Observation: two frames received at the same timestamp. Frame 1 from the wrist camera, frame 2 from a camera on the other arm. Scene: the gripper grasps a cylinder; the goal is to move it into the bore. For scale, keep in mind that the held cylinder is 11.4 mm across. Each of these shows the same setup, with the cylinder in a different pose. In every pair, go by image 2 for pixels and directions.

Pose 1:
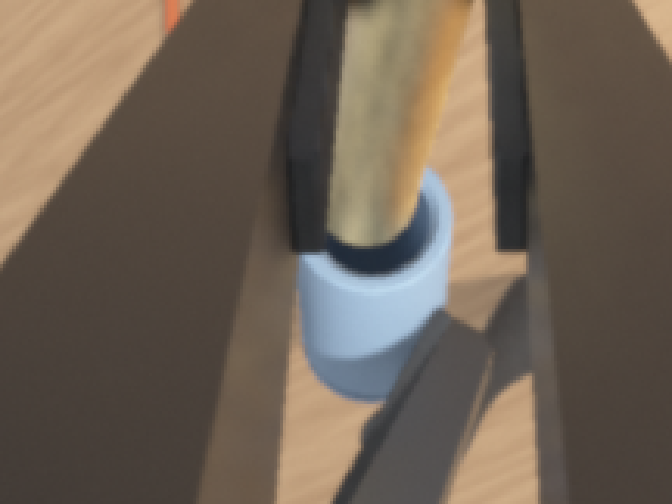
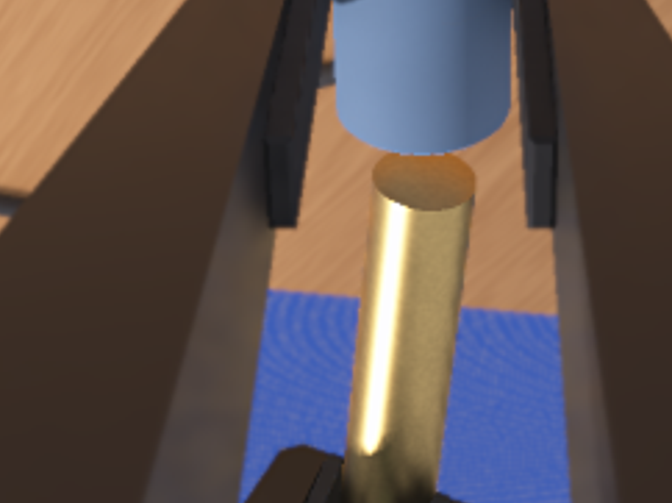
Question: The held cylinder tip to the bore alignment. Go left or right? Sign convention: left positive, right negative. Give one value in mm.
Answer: 0.0
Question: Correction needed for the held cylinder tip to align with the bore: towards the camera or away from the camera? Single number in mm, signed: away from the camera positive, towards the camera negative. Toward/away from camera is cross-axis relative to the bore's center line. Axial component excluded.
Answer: 1.7
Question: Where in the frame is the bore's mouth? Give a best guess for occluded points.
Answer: (423, 106)
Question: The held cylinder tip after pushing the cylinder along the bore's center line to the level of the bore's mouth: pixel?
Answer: (424, 115)

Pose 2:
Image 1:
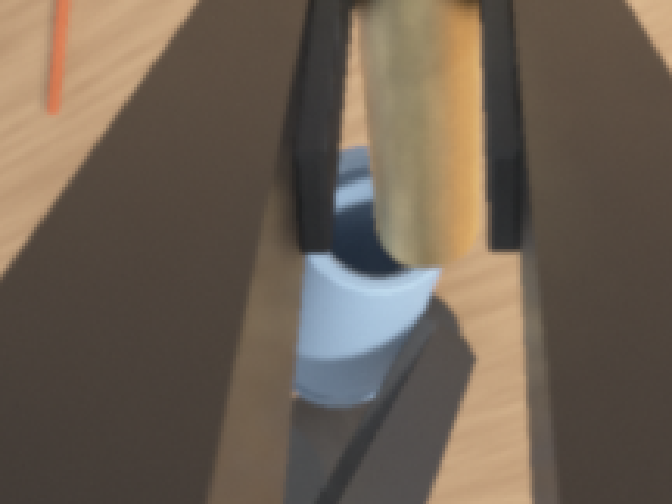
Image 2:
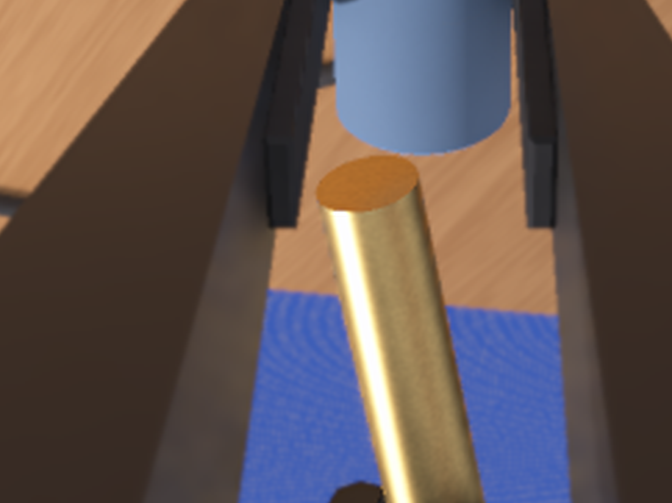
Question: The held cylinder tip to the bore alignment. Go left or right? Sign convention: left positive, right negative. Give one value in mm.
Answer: -6.2
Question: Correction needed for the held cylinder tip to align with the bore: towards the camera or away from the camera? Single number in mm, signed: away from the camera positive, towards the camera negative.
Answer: 1.3
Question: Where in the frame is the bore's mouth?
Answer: (423, 106)
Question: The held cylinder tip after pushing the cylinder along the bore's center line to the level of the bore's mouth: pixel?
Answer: (365, 114)

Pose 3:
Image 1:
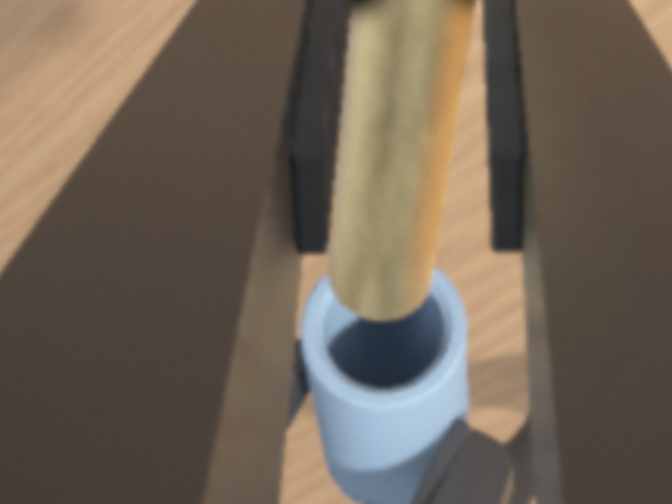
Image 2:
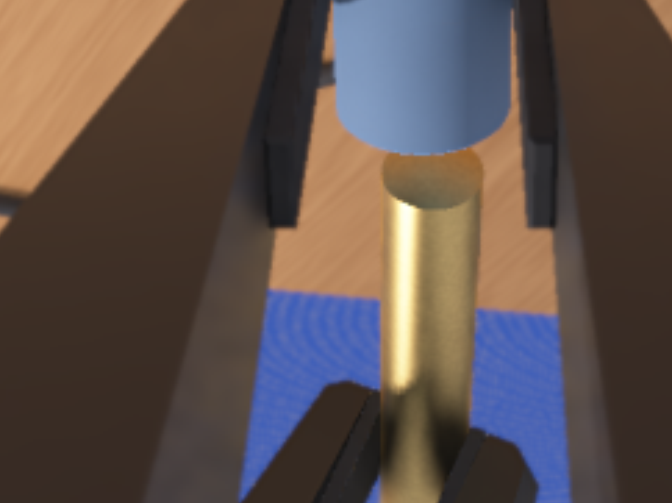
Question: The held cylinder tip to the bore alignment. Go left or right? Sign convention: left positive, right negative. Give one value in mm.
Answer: 0.9
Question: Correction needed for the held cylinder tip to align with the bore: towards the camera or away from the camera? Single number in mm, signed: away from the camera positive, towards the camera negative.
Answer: -1.7
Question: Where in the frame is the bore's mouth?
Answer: (423, 106)
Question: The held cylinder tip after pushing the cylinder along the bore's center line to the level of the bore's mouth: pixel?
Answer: (432, 97)

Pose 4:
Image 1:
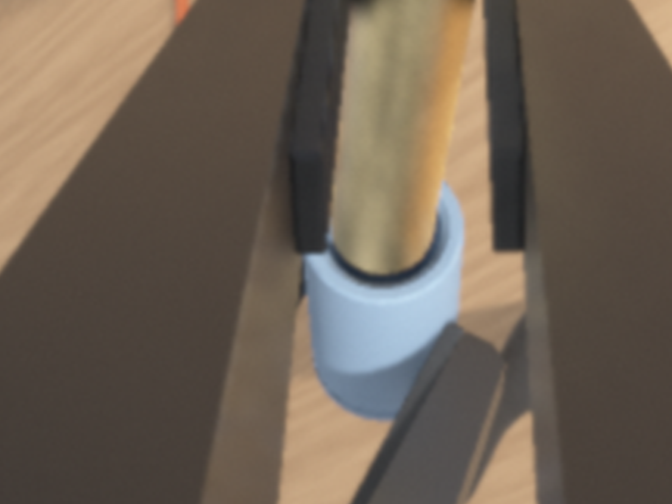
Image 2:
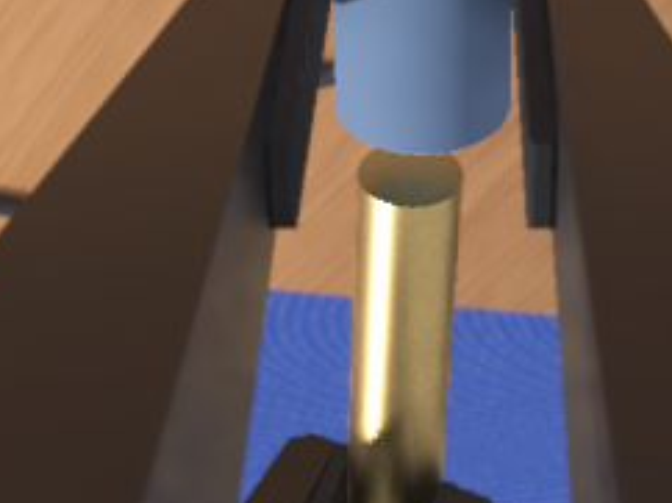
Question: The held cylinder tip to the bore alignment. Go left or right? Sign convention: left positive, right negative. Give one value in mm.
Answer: -1.5
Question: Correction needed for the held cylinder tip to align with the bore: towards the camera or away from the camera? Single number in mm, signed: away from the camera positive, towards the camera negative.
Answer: 2.7
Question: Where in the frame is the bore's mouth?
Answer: (423, 106)
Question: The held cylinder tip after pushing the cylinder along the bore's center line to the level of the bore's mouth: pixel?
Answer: (409, 121)

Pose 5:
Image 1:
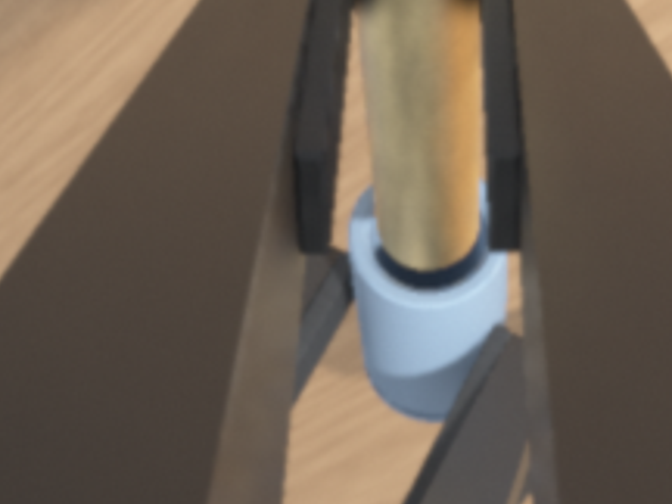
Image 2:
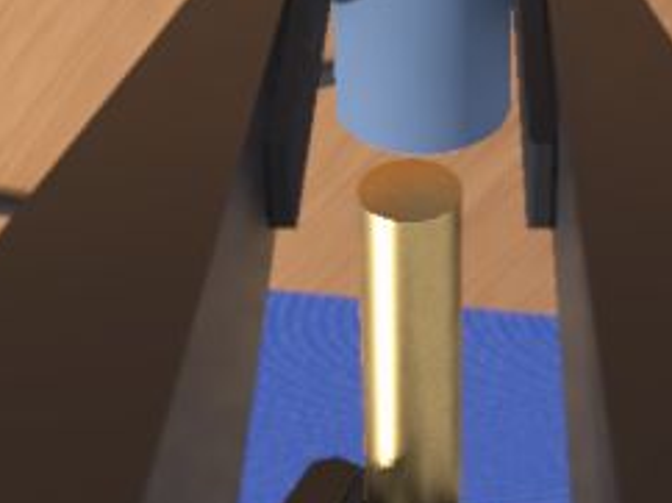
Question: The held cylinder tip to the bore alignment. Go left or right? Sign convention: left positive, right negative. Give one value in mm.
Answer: -1.6
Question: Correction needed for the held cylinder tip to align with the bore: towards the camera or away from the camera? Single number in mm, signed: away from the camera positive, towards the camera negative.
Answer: 2.5
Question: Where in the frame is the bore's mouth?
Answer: (423, 106)
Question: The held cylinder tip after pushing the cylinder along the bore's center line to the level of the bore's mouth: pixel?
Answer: (408, 120)
